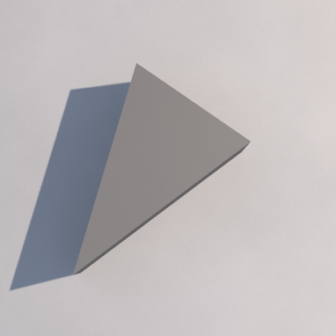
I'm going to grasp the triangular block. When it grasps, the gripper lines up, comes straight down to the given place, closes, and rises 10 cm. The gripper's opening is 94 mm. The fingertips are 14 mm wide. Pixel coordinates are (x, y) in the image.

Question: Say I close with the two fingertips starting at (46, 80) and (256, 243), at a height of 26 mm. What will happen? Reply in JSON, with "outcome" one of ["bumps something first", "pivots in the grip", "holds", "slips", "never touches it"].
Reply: {"outcome": "holds"}
